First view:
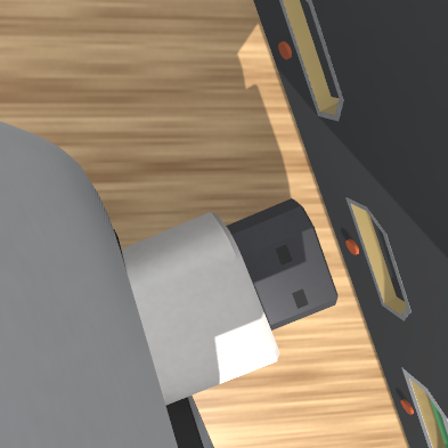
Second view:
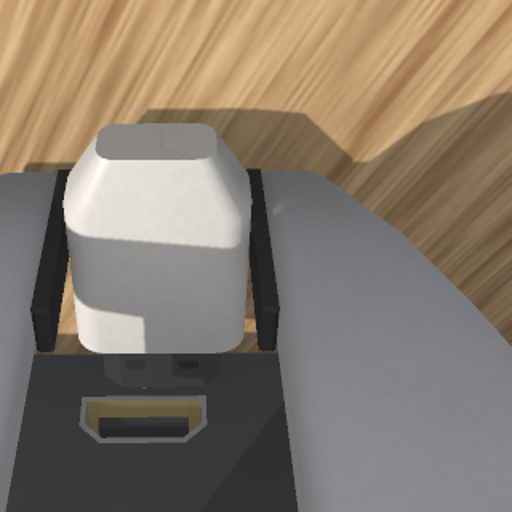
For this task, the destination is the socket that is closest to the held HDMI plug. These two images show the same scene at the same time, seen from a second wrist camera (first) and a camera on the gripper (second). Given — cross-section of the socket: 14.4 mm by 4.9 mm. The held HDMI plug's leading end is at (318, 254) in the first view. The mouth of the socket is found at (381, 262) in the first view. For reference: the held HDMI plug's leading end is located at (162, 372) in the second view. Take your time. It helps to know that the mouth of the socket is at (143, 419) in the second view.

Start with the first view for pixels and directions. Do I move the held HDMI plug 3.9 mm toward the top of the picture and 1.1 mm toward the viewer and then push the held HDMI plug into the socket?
No. That move goes the wrong way. Swing the held HDMI plug's rear end 4 deg toward the bottom of the picture and 5 deg toward the viewer, pivoting on its leading end. Move the held HDMI plug 3.9 mm toward the bottom of the picture and 1.1 mm toward the viewer. Then push it straight in.
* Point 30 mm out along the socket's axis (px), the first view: (146, 379)
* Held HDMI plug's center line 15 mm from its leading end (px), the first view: (201, 302)
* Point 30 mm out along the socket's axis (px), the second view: (129, 263)
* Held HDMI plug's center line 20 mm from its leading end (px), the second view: (159, 252)
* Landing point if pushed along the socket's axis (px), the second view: (164, 395)
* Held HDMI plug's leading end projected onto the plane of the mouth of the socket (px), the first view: (358, 234)

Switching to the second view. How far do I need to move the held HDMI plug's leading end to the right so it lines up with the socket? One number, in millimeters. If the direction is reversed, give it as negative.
-2.8

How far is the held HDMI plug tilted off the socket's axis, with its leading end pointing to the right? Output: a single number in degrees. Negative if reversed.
-1
